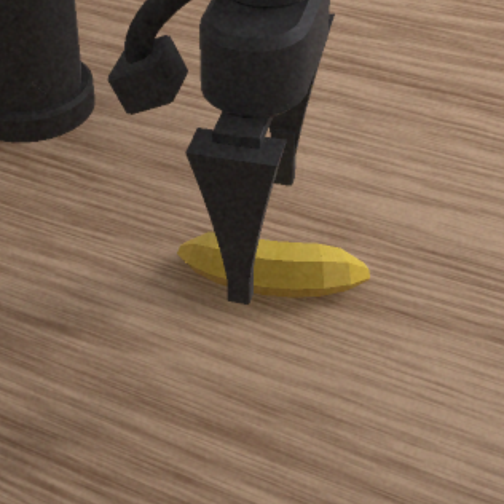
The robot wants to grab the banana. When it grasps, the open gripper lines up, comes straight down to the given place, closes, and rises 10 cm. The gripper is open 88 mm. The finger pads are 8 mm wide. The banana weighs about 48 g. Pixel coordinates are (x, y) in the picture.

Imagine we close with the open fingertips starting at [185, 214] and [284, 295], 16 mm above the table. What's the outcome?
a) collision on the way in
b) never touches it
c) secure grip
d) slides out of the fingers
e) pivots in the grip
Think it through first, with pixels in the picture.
Way in: clear.
The fingers overlap it by 10 mm from their tips.
They meet a corner or a slope.
That's too steep for friction to hold.
Answer: d
